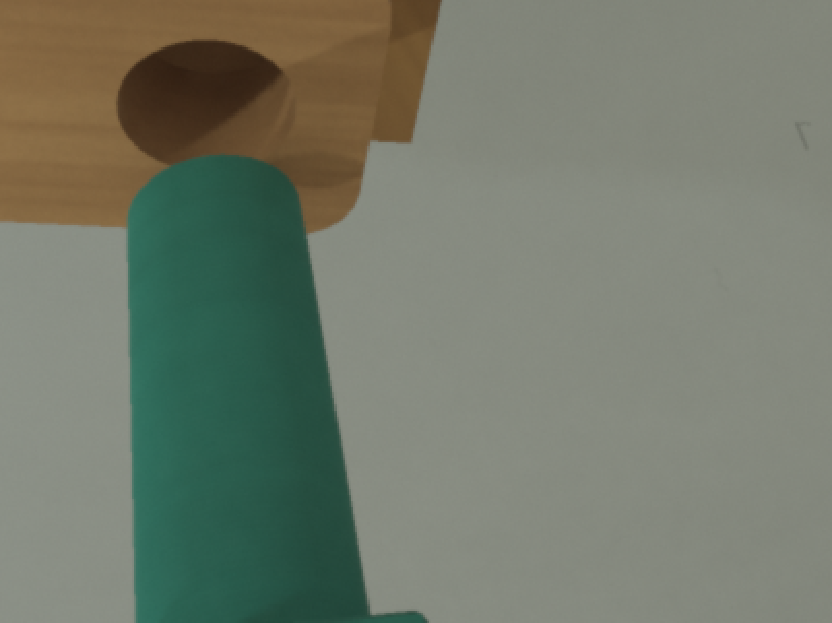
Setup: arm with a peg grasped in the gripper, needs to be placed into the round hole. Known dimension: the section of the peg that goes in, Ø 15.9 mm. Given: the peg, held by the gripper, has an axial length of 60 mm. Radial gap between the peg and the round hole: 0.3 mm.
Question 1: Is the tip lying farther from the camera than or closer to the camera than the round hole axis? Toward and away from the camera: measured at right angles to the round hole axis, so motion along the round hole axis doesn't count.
Farther
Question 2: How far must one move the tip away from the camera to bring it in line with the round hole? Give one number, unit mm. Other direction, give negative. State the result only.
-8
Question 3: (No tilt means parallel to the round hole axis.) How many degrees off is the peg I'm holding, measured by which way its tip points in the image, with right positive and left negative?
-6.4°
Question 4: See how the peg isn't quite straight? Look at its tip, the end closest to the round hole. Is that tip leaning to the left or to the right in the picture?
Left
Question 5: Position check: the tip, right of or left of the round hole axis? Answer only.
Right
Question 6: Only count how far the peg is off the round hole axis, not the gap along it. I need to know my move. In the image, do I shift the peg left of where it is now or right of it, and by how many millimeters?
Left of it, 1 mm
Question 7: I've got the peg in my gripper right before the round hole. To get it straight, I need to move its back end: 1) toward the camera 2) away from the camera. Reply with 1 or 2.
2
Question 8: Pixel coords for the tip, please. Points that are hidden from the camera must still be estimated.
[214, 210]
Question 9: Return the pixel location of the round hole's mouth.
[207, 108]
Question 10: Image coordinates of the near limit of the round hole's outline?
[210, 40]
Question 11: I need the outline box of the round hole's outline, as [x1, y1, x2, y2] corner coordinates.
[116, 40, 296, 171]
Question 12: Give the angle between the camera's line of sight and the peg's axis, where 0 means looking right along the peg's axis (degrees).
46.5
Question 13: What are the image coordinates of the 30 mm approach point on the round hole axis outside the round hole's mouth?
[187, 394]
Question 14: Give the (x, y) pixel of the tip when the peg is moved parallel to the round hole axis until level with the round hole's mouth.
[216, 167]
